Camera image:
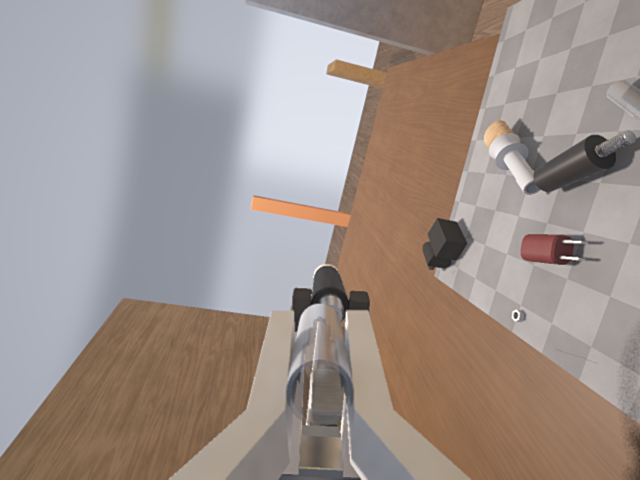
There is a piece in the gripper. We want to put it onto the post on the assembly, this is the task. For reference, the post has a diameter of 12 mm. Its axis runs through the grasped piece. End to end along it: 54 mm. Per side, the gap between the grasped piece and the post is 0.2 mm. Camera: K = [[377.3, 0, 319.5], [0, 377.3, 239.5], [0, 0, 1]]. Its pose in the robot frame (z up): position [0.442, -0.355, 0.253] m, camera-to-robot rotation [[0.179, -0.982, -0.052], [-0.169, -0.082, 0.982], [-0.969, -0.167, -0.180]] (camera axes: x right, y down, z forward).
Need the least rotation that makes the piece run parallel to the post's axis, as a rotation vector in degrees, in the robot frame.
[0, 0, 0]

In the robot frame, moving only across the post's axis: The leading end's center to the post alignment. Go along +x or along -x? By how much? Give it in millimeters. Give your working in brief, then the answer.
Move right ≈ 4.8 mm, along [0.18, -0.17, -0.97]
Move toward the bottom of the picture ≈ 3.9 mm, along [-0.98, -0.03, -0.18]
x: 4.8 × 0.18 + 3.9 × -0.98 = -3.0 mm
So: -x, 3.0 mm

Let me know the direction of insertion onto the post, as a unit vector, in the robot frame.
[0.00, 0.99, -0.17]

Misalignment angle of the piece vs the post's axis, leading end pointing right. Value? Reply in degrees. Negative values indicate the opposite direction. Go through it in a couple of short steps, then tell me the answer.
Leading end at [320, 323]
50 mm back along its center line: [320, 385]
If it were straight, that would be at [320, 385]
The difference has a component of 0.0 px left
At about 4.49 px/mm, that's 0.0 / 4.49 = 0.0 mm
Its back end leans asin(0.0 / 50) = 0° that way
So: 0

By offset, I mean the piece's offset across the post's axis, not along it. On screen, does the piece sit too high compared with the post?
Yes

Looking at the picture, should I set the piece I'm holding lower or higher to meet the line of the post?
lower

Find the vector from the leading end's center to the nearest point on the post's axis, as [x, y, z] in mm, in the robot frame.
[-3.0, -0.9, -5.4]
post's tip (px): [331, 315]
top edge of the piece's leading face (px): [320, 303]
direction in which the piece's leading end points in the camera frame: [0.00, -0.05, 1.00]
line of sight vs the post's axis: 14°
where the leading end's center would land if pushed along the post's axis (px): [320, 306]
